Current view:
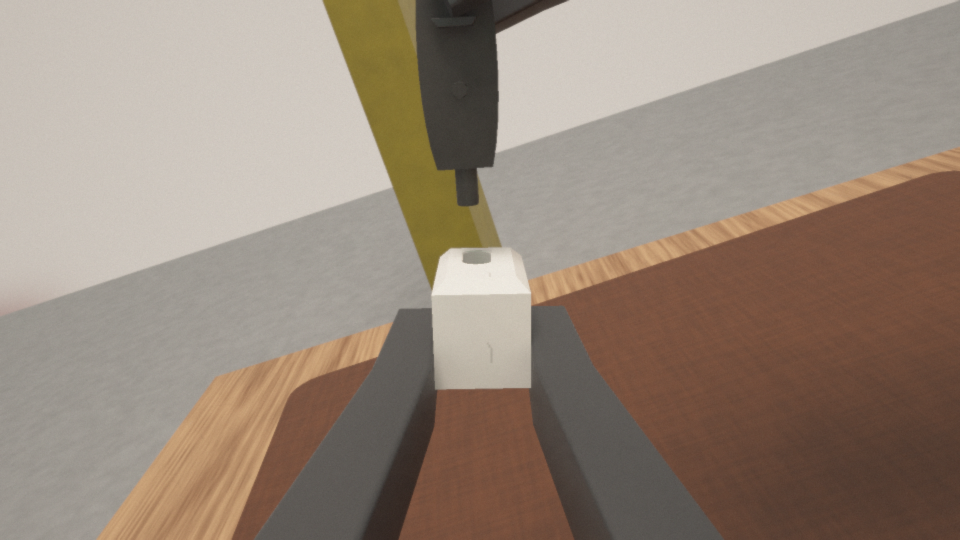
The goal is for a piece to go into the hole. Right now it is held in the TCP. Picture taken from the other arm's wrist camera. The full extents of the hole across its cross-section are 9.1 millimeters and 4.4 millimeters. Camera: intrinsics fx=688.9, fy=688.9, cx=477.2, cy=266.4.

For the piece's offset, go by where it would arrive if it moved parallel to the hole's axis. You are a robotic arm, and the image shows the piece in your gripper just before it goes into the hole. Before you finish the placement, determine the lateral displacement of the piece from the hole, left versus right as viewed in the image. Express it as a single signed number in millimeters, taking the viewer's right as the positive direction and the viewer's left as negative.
-1 mm
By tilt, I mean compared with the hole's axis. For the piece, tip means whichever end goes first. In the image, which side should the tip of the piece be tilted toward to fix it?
Left
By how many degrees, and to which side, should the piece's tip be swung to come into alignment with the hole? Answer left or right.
3 degrees, left
